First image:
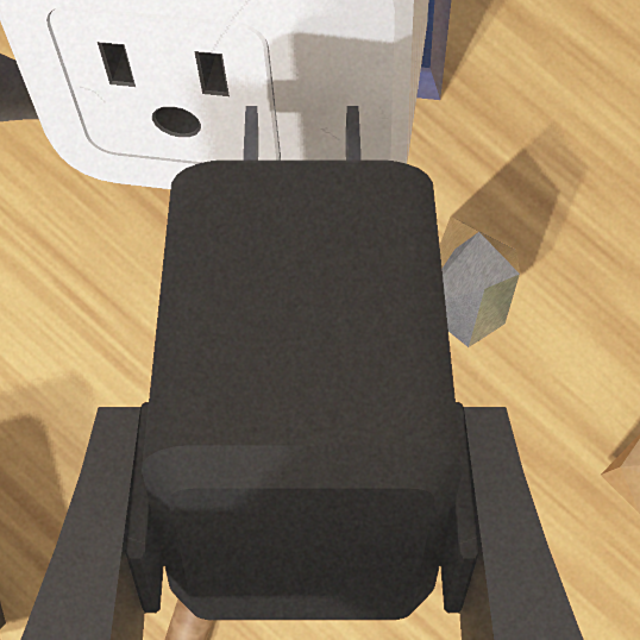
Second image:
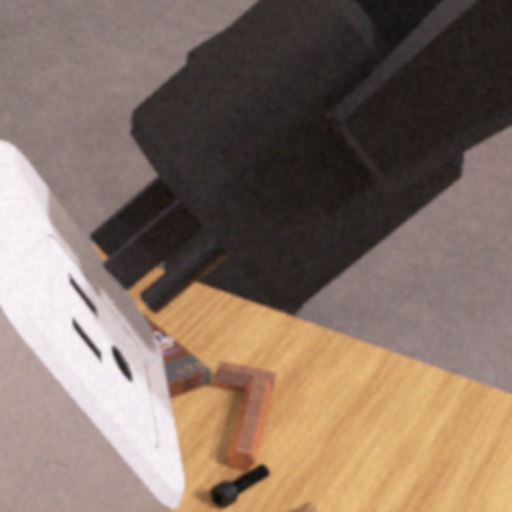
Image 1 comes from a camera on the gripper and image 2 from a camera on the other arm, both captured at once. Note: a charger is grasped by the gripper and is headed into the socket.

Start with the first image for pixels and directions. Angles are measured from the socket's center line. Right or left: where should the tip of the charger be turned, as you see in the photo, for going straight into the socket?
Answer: right

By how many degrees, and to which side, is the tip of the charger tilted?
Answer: 8° to the left

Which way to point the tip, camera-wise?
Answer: Toward the camera.

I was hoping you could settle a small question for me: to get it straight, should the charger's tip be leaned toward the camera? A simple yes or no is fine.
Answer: Yes
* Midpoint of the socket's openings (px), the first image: (170, 94)
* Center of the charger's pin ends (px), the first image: (302, 148)
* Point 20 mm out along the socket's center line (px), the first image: (132, 220)
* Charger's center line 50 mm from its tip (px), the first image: (302, 509)
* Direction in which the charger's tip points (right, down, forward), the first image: [0.00, -0.76, 0.65]
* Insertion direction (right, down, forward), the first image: [0.17, -0.81, 0.56]
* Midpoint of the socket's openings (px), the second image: (102, 339)
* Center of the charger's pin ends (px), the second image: (125, 282)
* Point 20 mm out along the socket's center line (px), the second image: (212, 277)
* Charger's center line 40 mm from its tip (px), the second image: (310, 127)
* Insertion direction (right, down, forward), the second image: [-0.83, 0.47, 0.30]
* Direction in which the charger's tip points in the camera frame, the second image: [-0.75, 0.63, 0.20]
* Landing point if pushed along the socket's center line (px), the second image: (107, 293)
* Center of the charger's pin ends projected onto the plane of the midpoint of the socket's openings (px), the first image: (306, 125)
